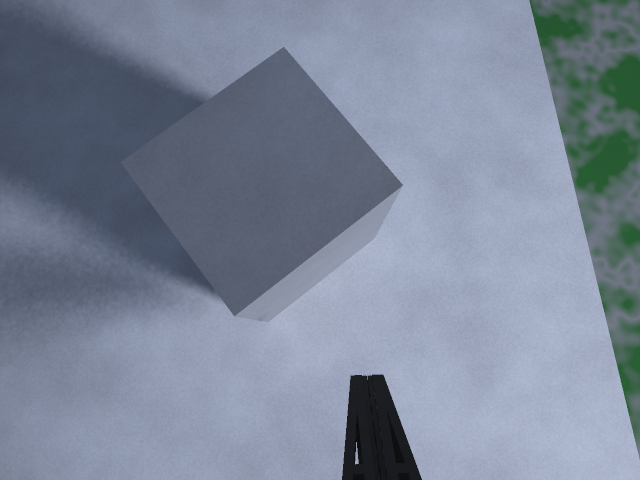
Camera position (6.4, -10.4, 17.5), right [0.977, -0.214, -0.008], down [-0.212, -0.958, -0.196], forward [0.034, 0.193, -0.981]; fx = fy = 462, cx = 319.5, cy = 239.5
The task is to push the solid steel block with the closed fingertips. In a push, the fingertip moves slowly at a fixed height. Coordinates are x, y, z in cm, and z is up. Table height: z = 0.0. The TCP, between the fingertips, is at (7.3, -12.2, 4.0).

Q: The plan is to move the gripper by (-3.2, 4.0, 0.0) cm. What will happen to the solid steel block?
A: It slides, and turns clockwise by about 25° (seen from above).
